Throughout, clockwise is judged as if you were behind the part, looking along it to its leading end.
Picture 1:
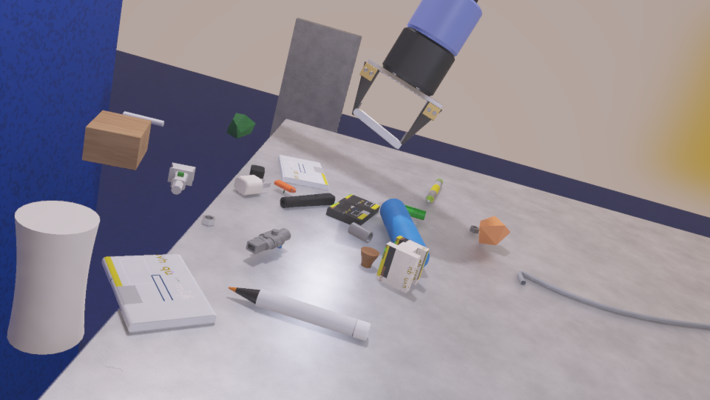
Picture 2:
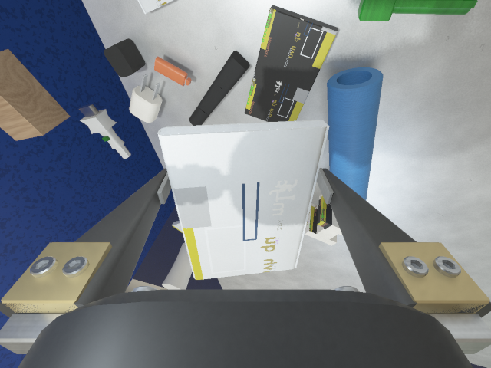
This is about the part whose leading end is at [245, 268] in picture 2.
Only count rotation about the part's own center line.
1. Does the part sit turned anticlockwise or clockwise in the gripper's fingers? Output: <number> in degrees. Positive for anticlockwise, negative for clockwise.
7
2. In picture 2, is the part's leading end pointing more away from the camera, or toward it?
Away
